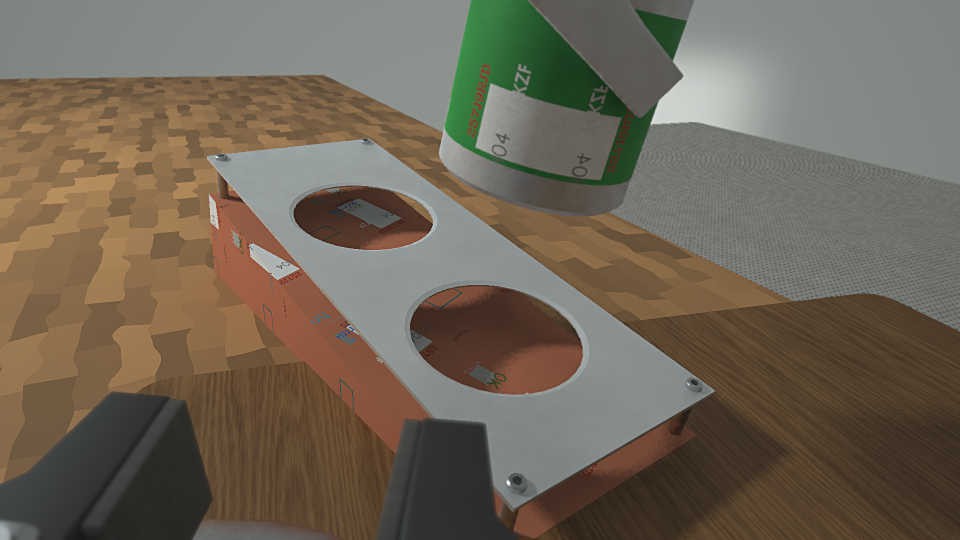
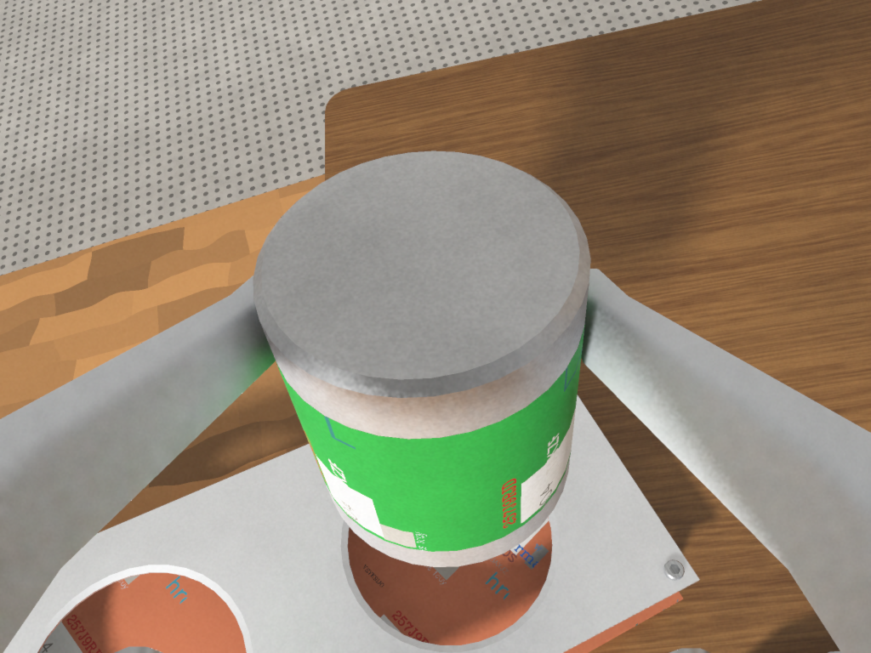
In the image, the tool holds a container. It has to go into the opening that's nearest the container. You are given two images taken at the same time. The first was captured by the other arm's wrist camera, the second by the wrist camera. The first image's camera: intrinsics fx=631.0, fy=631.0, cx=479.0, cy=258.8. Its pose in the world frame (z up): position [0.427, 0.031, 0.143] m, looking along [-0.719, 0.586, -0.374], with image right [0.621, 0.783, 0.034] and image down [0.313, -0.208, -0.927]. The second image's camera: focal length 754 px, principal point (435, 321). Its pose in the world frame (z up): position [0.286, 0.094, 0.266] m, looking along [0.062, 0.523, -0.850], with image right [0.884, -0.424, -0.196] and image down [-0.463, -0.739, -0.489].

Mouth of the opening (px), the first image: (497, 331)
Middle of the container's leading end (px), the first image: (529, 178)
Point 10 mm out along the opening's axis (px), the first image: (502, 309)
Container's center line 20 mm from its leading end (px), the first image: (547, 117)
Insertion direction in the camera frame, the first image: [-0.15, 0.85, 0.50]
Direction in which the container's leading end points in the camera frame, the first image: [-0.23, 0.87, 0.43]
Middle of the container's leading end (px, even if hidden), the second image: (446, 452)
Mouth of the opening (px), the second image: (449, 535)
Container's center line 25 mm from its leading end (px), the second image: (438, 394)
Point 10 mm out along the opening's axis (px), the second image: (449, 524)
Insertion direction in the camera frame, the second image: [0.03, 0.57, 0.82]
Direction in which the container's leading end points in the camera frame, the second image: [0.08, 0.64, 0.76]
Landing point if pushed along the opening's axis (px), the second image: (449, 535)
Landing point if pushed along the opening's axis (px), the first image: (498, 331)
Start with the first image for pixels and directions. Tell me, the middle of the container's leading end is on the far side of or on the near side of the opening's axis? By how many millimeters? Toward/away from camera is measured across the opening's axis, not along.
0.1 mm to the far side
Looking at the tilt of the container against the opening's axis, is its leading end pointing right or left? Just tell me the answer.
Left
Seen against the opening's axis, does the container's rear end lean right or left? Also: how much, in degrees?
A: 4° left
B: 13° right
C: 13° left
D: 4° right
D
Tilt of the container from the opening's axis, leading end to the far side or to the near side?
Near side
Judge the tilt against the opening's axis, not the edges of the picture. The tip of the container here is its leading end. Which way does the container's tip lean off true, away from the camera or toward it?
Toward
